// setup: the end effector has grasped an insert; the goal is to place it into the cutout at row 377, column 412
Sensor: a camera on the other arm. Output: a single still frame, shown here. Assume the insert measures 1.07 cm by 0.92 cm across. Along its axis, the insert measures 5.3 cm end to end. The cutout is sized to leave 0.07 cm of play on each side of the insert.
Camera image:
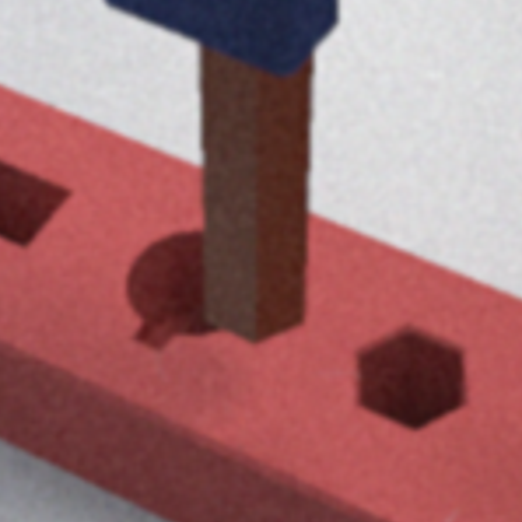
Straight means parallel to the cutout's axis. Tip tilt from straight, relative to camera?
4° toward the camera.
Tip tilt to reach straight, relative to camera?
4° away from the camera.
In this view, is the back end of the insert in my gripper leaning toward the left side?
No
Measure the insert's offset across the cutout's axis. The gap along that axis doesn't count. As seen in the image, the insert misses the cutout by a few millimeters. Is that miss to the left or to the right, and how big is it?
To the left, 15 mm
